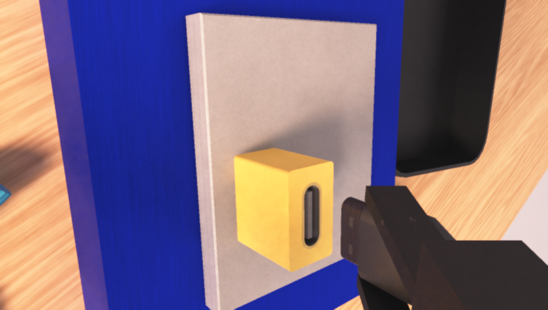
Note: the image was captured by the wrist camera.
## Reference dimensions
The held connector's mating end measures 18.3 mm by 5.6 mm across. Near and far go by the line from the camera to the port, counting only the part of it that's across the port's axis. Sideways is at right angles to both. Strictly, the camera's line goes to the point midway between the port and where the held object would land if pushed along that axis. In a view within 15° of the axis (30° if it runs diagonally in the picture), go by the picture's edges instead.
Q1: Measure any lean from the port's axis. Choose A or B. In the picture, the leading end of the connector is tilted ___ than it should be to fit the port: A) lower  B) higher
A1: B
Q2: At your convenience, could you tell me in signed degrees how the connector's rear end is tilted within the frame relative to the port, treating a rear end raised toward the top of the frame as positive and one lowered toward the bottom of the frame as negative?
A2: -2°
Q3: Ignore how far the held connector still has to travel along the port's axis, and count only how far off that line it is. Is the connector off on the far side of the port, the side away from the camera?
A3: Yes
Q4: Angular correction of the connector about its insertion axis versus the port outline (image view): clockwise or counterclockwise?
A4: clockwise
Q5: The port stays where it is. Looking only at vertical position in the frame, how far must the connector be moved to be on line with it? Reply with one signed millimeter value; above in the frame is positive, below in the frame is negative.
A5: -0.6 mm
